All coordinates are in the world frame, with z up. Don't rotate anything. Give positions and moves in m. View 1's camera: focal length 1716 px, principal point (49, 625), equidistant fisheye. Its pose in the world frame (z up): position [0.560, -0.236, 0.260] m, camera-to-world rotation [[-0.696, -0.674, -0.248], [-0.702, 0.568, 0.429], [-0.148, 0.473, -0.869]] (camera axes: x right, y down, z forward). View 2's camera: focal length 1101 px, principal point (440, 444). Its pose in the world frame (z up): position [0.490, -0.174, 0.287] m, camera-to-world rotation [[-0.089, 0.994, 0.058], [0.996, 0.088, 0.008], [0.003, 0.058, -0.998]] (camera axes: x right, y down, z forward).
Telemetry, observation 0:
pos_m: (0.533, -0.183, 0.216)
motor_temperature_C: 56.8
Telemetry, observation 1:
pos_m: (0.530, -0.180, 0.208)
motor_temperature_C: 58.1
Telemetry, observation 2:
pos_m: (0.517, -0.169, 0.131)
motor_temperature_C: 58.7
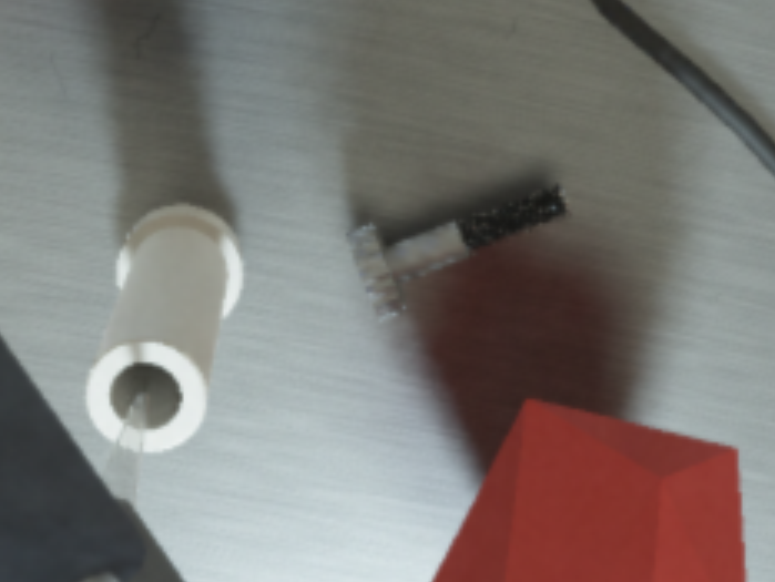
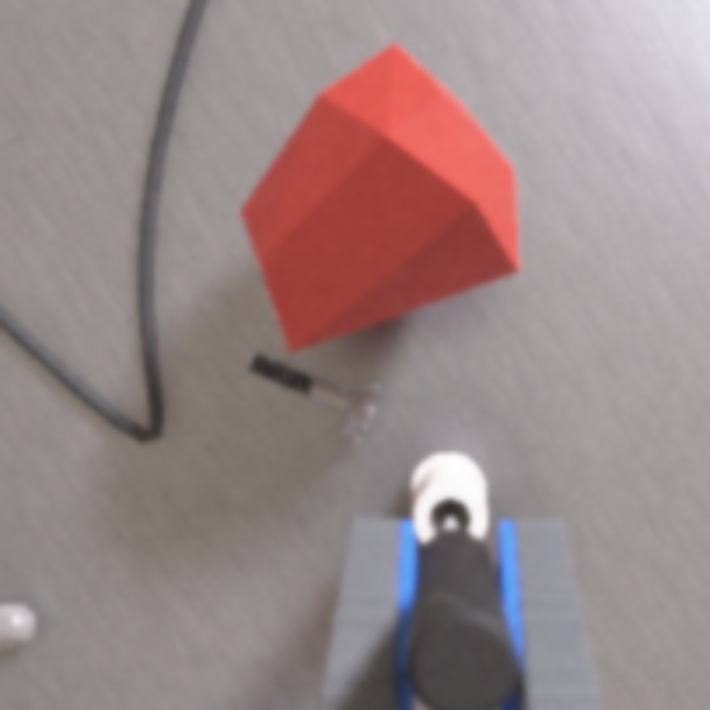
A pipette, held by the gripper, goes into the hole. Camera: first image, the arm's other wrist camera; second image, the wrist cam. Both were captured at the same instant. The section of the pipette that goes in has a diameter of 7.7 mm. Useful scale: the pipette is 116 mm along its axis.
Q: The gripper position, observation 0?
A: (0.533, -0.183, 0.216)

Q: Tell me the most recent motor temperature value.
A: 58.7 C

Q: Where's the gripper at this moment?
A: (0.517, -0.169, 0.131)

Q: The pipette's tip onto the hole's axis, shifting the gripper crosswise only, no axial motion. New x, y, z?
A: (0.517, -0.169, 0.131)
